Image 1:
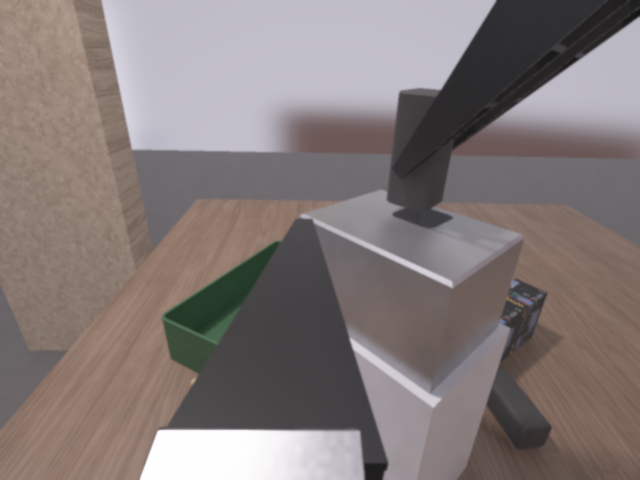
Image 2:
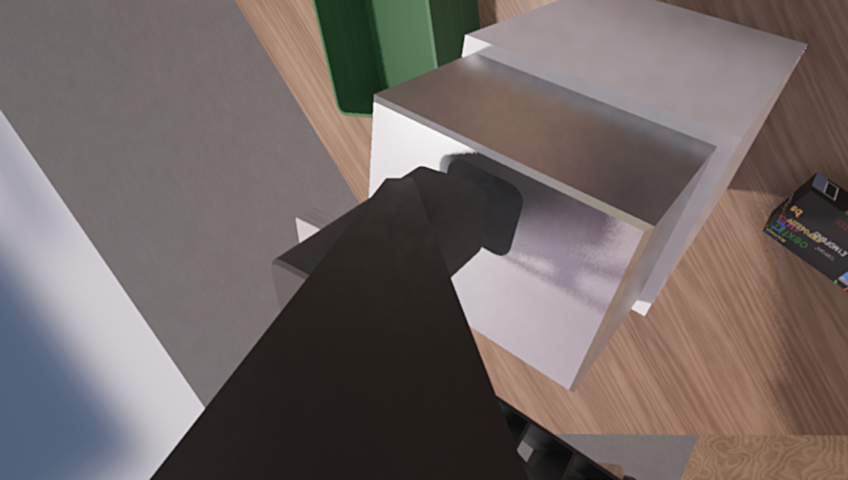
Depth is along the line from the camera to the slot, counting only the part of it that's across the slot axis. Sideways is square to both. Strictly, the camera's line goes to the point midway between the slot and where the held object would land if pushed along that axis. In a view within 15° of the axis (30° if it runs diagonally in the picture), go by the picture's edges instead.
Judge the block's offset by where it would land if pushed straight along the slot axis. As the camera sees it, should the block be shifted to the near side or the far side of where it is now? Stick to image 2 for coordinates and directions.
the near side
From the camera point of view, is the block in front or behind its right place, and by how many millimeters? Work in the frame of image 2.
Behind, 4 mm
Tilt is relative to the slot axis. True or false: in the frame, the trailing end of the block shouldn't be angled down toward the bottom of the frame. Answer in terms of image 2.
True
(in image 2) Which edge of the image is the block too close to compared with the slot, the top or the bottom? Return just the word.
top
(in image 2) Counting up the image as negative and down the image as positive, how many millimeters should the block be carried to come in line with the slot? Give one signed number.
+5 mm
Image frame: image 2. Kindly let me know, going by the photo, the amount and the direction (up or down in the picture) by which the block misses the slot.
Up, 5 mm
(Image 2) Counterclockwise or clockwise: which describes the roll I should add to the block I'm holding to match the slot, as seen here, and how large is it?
Clockwise, 8°.
